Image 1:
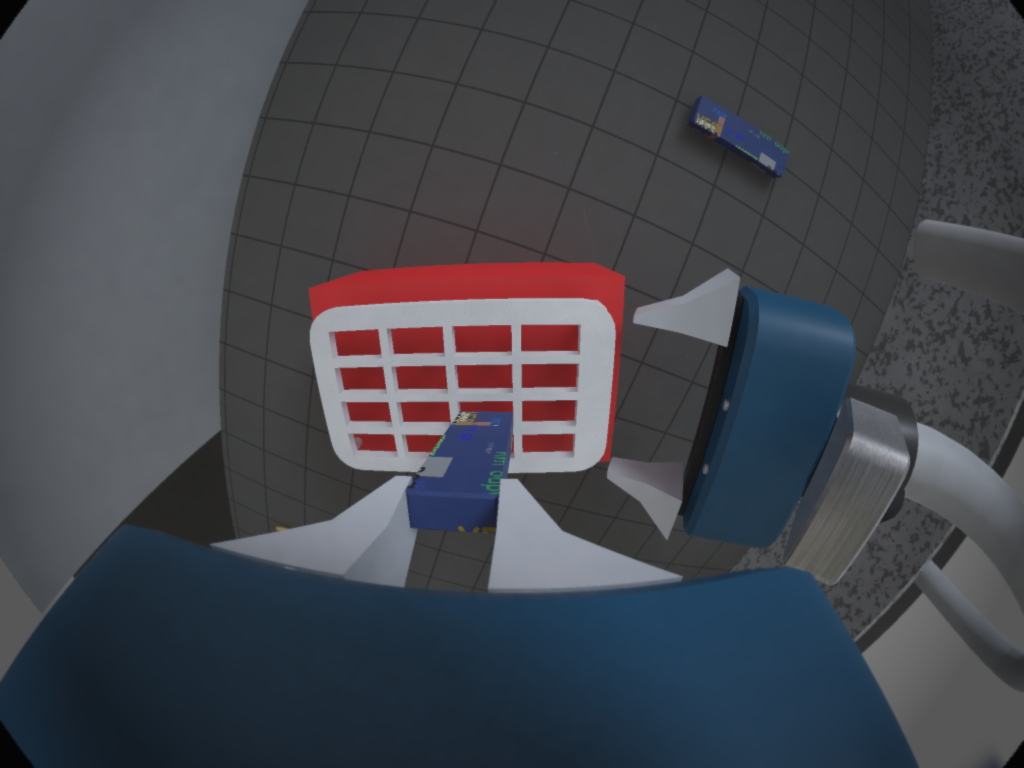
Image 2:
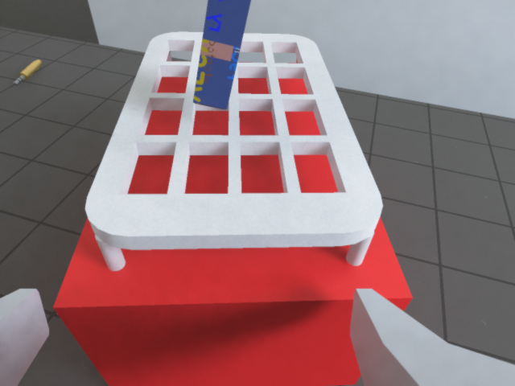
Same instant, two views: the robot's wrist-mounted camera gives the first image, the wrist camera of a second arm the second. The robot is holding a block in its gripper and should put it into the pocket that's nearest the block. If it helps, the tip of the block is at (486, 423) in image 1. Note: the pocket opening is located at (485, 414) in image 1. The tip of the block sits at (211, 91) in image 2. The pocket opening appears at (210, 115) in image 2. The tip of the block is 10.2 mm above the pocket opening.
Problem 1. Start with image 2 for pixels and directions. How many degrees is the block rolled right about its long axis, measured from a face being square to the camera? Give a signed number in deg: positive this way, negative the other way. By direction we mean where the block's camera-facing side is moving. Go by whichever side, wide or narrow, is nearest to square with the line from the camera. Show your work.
Across its tip, its midline runs from (197, 89) to (224, 94)
Square to the camera, that would run from (198, 88) to (224, 94)
So it's rolled about 2° right
=> 2
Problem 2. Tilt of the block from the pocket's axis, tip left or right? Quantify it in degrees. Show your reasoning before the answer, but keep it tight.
Tip at (211, 91)
20 mm back along its center line: (222, 33)
If it were straight, that would be at (208, 32)
The difference has a component of 13.7 px right
At about 3.26 px/mm, that's 13.7 / 3.26 = 4.2 mm
Its back end leans asin(4.2 / 20) = 12° that way, so its tip points left
=> Left, 12°
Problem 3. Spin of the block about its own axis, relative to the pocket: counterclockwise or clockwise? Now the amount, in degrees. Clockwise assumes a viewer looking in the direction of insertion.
Clockwise, 1°
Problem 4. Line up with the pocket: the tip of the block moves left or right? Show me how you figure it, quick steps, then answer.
Tip at (211, 91), pocket at (210, 115)
Gap along the axis ≈ 10.2 mm
Pushed straight in, it lands at (212, 117)
Its miss has a component of 2.2 px right
Scale that way ≈ 2.75 px/mm
Offset = 2.2 / 2.75 = 0.8 mm
=> Left
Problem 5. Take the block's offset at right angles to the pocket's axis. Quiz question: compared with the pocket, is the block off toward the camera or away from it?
Toward it
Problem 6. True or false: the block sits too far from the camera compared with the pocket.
False
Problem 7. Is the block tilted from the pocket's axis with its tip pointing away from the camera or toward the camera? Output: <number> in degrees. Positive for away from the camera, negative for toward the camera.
-1
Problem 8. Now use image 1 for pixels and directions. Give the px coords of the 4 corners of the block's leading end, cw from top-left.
(462, 412), (511, 413), (511, 434), (463, 433)
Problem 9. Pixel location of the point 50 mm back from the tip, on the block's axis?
(468, 469)
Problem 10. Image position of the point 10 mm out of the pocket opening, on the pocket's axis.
(484, 425)
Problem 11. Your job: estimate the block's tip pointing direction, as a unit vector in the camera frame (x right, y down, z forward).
[0.03, -0.17, 0.98]
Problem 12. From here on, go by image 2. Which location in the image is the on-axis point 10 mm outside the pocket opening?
(209, 90)
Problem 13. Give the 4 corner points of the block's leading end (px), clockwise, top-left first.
(200, 76), (225, 81), (223, 109), (195, 103)
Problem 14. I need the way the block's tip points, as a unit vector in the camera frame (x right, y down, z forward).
[-0.25, 0.72, 0.64]
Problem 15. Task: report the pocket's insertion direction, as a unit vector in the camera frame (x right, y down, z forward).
[-0.04, 0.72, 0.70]
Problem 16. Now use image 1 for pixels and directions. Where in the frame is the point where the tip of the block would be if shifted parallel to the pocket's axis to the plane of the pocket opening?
(488, 412)
